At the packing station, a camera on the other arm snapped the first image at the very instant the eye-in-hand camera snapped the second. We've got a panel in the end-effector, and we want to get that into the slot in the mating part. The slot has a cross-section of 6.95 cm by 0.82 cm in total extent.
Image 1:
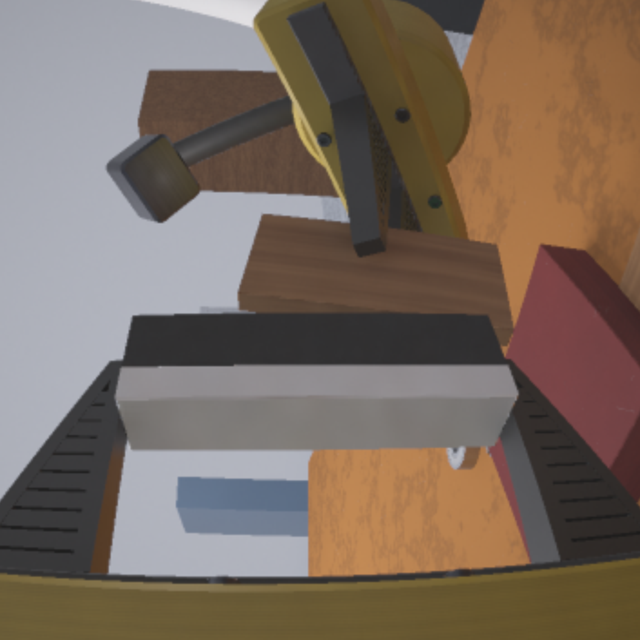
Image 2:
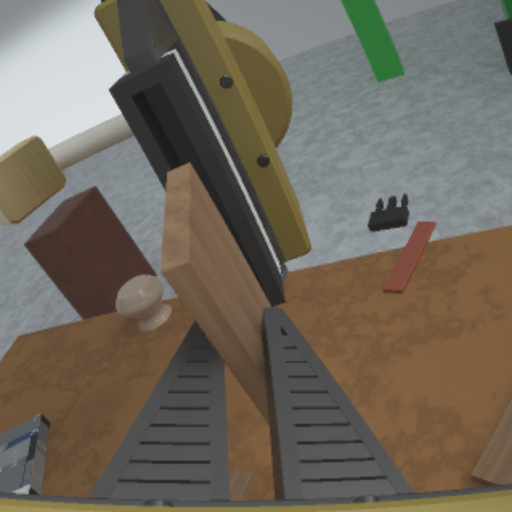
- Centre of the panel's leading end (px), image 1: (376, 318)
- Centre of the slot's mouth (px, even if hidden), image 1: (312, 341)
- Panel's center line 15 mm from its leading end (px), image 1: (378, 279)
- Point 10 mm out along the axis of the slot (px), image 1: (309, 311)
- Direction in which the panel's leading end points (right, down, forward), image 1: [-0.20, 0.76, -0.62]
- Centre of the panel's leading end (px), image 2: (236, 265)
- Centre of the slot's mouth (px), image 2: (205, 202)
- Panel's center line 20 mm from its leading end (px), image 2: (241, 319)
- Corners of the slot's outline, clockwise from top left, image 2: (131, 96), (160, 82), (267, 296), (242, 305)
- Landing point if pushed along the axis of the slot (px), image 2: (236, 248)
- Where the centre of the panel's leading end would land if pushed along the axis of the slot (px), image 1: (382, 347)
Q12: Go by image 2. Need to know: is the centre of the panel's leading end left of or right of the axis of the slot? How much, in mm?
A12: 8.6 mm right
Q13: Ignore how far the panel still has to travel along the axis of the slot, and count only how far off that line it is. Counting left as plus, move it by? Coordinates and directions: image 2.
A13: 8.6 mm
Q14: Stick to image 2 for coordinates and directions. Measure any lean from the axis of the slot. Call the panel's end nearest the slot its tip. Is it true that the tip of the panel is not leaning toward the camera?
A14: No
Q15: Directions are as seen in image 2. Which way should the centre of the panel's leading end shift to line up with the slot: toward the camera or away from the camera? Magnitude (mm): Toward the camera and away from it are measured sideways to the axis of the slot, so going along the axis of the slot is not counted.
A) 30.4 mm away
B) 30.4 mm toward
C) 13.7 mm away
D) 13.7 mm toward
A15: D
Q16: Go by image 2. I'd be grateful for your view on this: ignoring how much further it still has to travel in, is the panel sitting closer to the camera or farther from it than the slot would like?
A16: farther
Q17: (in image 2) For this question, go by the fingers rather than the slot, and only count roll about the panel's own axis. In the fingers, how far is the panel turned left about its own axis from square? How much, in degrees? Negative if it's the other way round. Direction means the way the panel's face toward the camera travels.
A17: 26.5
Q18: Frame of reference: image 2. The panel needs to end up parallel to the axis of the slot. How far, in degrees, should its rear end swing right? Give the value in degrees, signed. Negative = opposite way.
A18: -2.9
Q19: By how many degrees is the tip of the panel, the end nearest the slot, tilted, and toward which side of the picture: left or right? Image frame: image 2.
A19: 2.9° to the left
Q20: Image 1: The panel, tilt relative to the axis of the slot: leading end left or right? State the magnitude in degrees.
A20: 10.4 deg left
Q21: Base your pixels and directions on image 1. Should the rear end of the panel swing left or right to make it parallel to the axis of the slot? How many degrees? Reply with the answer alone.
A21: 10.4 deg left
